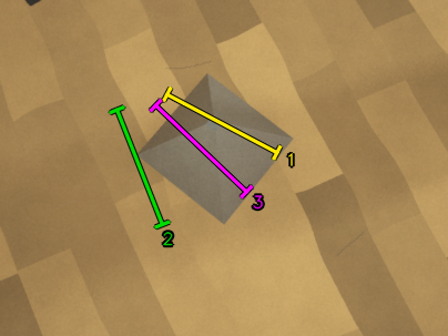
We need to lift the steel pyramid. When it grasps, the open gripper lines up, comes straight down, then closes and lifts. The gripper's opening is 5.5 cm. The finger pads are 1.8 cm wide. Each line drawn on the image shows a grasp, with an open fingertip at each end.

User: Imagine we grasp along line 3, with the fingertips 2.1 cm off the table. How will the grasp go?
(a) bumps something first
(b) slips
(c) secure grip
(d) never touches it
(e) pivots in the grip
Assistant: b
